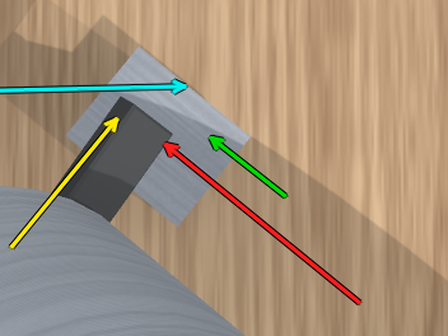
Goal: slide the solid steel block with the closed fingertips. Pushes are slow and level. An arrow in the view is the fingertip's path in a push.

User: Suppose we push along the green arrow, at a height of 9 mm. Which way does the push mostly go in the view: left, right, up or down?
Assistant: left

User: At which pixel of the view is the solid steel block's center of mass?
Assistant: (157, 139)

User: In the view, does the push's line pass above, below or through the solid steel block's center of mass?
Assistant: Above it

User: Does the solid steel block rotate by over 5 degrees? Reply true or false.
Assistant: true
